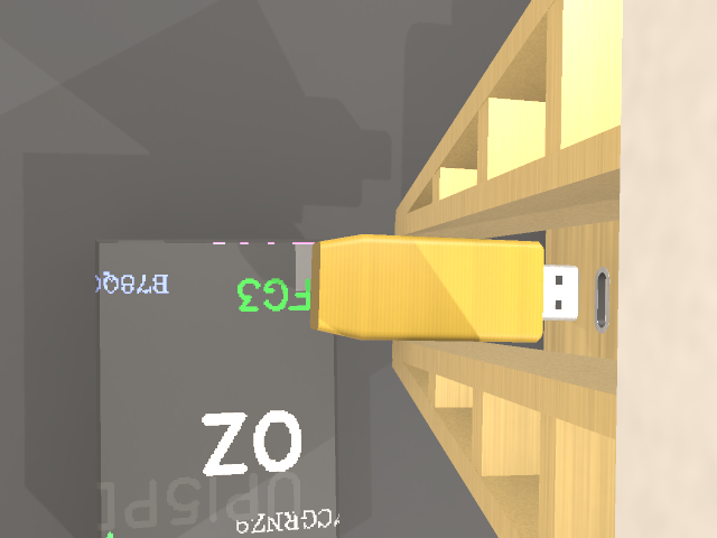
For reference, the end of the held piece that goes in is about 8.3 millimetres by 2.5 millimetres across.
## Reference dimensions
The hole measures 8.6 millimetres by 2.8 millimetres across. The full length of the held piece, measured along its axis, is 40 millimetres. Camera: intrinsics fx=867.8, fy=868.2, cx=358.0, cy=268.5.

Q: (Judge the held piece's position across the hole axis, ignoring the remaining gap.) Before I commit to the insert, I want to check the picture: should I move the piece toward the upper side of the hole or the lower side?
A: Move it toward the lower side in the picture.
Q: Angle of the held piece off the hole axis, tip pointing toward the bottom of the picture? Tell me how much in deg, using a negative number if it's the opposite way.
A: 0
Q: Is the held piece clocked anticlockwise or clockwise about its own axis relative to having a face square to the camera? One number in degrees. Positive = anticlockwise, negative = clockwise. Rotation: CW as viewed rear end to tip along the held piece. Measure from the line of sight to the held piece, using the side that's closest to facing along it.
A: 1
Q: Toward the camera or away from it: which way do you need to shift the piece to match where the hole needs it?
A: Away
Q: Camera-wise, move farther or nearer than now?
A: Farther
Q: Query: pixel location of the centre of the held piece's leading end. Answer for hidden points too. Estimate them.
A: [575, 293]
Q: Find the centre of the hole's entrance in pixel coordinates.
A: [601, 300]
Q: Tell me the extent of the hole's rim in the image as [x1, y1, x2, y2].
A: [597, 272, 606, 327]
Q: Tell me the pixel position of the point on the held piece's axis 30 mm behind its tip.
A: [381, 287]
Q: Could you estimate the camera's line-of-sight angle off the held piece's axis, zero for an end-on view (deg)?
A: 63 deg
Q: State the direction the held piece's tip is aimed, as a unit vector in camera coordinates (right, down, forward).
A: [0.97, 0.03, 0.22]
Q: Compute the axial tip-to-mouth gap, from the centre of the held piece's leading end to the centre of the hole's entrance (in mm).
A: 6.1 mm
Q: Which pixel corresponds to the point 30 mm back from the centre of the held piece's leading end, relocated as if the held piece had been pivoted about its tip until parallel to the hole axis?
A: [381, 288]
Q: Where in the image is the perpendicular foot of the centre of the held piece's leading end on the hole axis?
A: [565, 299]
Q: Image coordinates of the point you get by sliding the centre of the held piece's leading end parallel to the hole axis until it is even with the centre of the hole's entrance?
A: [612, 294]
